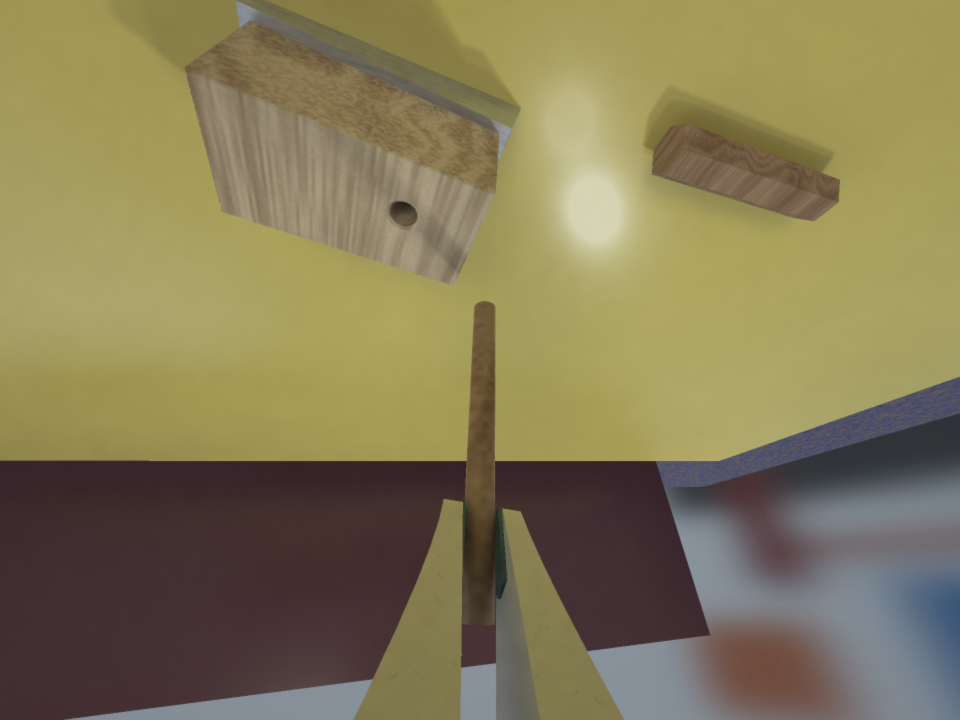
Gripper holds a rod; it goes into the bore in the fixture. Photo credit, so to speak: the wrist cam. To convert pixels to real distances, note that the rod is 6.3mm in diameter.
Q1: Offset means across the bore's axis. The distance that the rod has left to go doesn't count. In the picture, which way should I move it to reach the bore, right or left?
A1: left
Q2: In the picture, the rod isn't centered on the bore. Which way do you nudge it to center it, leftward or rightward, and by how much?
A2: Leftward, 25.3 mm
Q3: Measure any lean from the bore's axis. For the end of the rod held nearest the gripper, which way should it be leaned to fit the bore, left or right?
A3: left
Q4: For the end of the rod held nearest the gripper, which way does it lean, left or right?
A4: right
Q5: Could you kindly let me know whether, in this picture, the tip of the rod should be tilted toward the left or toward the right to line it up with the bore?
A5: The tip should be tilted toward the right.
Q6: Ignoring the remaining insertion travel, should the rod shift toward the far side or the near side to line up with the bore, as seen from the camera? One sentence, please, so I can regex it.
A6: It should shift toward the near side.
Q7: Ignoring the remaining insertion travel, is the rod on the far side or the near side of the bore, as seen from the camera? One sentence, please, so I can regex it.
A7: It is on the far side.
